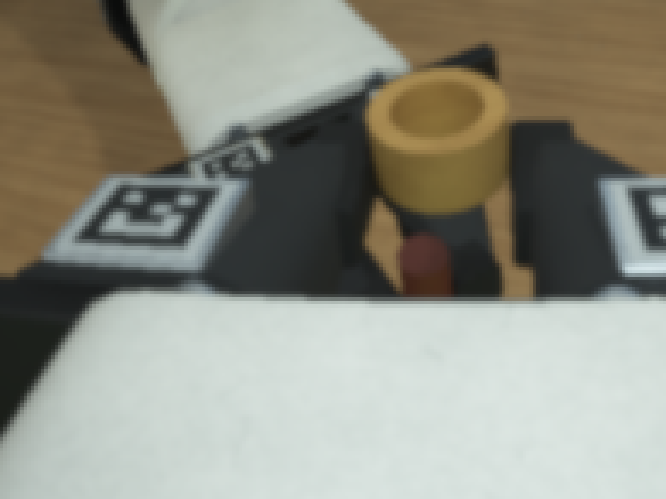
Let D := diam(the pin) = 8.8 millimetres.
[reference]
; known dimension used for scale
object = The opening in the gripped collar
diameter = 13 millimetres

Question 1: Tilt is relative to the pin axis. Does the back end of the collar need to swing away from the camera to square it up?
No
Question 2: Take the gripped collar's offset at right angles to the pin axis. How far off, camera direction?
4.2 mm too close to the camera.
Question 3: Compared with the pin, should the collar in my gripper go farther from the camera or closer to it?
It should go farther from the camera.
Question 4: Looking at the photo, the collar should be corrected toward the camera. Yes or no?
No
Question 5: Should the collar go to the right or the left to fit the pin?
It should go to the left.
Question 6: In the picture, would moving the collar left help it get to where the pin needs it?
Yes
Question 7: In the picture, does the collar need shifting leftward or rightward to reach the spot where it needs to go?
It needs shifting leftward.
